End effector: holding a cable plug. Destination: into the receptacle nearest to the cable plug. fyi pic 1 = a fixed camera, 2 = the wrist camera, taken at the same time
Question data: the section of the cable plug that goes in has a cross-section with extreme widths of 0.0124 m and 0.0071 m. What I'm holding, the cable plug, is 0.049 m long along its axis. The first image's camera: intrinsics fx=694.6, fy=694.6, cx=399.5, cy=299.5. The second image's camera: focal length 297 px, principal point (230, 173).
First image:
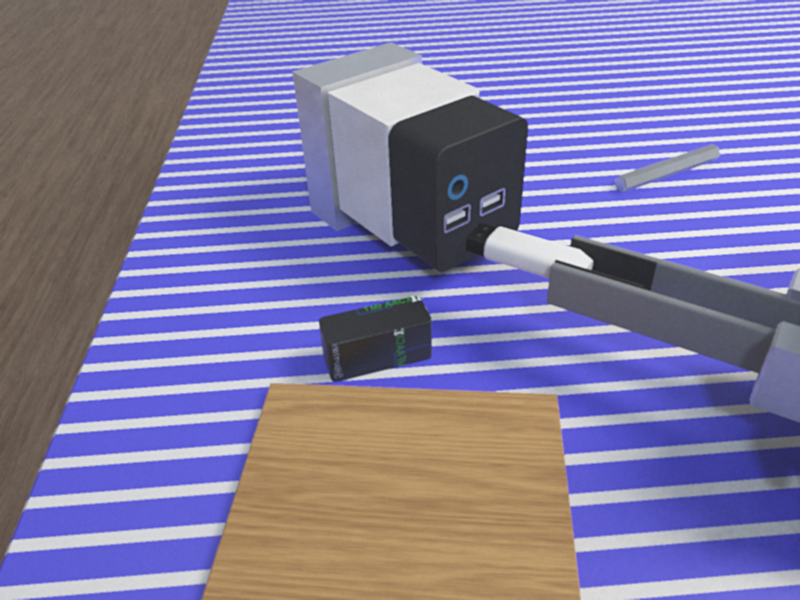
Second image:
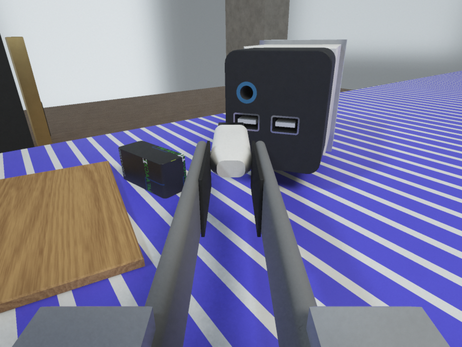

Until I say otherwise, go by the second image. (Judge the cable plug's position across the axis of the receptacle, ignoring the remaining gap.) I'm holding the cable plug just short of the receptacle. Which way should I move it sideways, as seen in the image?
Right.

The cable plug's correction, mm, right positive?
3.4 mm

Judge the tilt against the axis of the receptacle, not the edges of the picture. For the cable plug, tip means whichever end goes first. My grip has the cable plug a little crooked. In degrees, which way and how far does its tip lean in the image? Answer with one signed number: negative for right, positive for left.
20.5°

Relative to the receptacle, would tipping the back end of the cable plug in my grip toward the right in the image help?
No

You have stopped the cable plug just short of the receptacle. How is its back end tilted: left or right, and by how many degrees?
Right, 20.5°
